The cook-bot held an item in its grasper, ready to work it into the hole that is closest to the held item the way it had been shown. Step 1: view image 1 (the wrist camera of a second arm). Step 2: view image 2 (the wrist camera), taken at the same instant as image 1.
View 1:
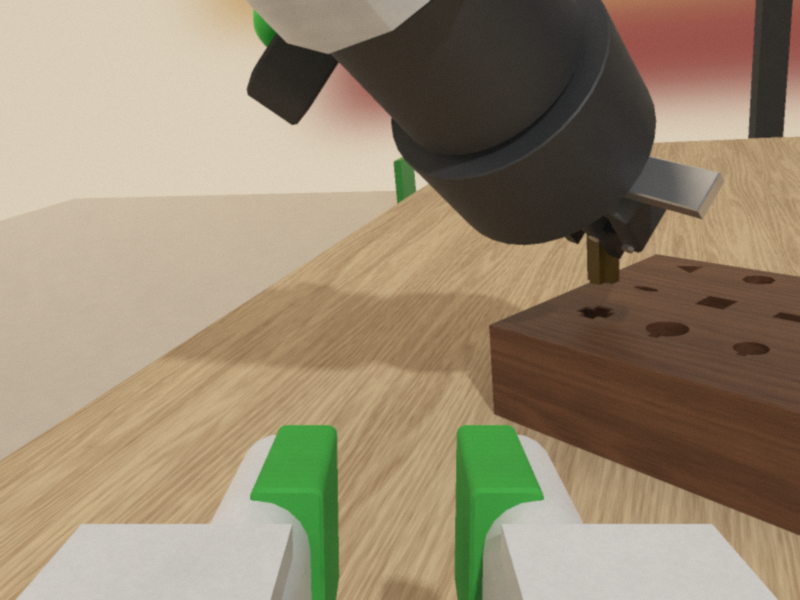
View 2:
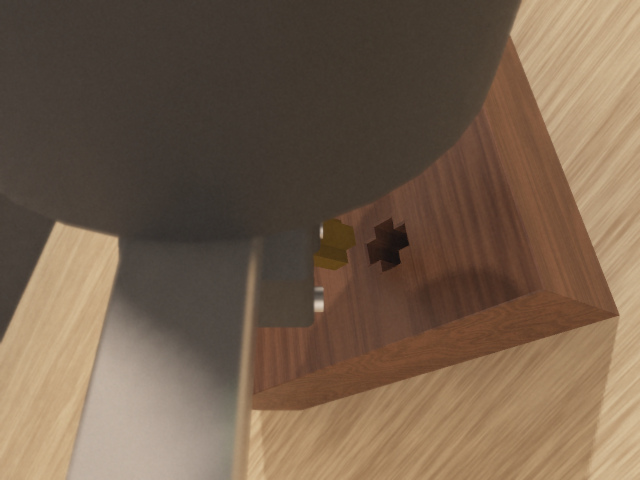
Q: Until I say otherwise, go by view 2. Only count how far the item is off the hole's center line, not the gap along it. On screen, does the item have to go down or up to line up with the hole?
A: Up

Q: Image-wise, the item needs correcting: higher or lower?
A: Higher

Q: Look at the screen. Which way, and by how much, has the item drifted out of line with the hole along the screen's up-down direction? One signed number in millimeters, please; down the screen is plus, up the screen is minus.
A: +4 mm

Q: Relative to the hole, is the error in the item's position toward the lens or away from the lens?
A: Away from the lens

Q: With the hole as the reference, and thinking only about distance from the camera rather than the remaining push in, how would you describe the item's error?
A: Further from the camera than the target
